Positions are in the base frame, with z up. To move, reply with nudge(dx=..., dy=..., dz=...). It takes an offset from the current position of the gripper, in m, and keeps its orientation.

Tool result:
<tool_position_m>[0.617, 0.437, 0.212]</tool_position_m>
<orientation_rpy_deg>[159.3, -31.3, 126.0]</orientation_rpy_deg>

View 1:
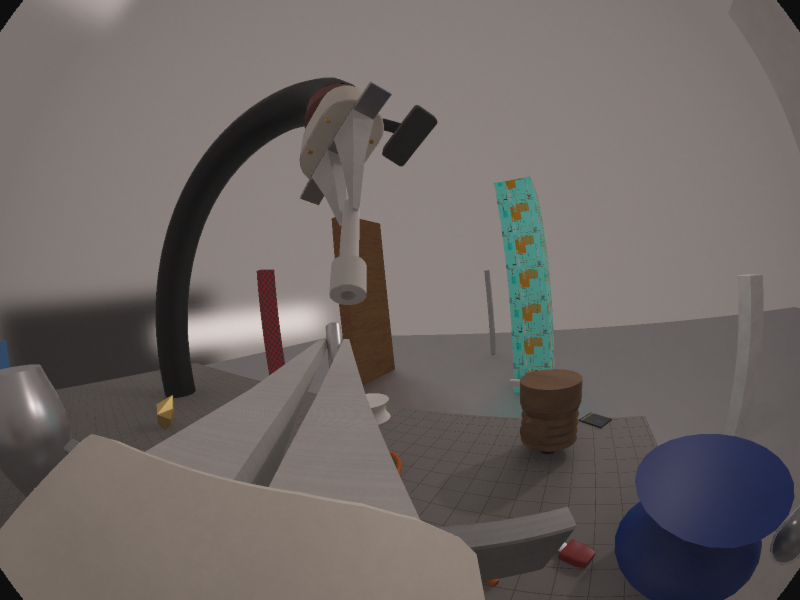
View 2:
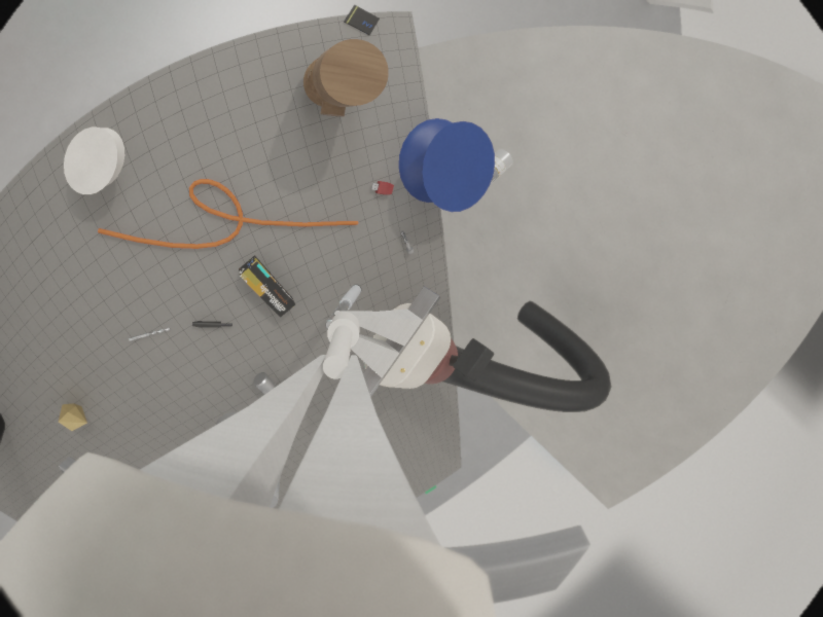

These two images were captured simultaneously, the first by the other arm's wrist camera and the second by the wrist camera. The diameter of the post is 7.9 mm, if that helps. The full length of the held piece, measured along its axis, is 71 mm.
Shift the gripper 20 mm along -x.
nudge(dx=-0.020, dy=0.000, dz=0.000)
